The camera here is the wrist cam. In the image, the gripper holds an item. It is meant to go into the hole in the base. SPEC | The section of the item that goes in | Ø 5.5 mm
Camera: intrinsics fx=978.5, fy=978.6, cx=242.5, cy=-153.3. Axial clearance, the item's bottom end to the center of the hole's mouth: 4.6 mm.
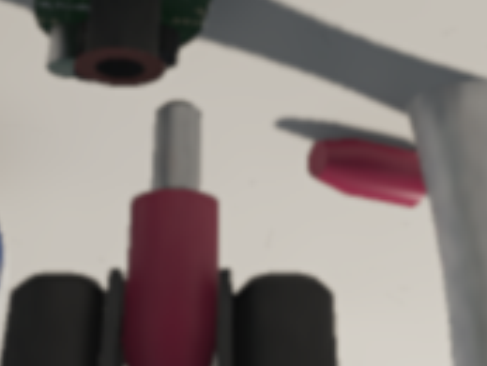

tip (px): [178, 106]
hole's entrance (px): [120, 68]
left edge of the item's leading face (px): [162, 105]
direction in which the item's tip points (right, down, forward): [-0.01, -0.80, 0.60]
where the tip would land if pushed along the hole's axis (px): [180, 69]
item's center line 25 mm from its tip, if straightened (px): [168, 343]
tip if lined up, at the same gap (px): [117, 104]

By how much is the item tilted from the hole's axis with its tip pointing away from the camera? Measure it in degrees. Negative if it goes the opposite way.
-0.5

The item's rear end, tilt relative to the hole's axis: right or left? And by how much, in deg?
right, 0.5 deg
